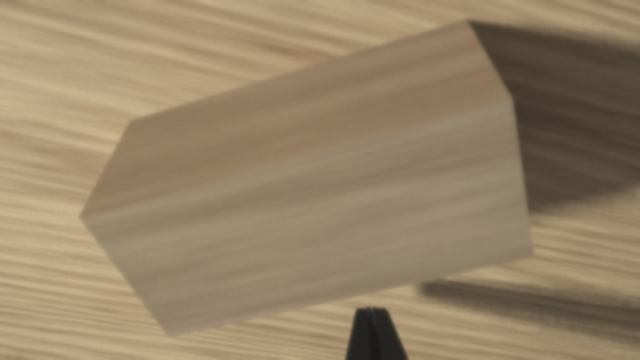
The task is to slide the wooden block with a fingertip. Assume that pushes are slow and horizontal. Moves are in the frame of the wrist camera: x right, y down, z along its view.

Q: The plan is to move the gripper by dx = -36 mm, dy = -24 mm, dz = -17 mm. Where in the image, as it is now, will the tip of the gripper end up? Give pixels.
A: [190, 210]

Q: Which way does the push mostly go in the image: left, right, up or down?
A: left

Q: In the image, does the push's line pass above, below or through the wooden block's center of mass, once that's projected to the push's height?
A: Below it

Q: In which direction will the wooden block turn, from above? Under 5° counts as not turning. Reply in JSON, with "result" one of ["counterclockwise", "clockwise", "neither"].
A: {"result": "clockwise"}
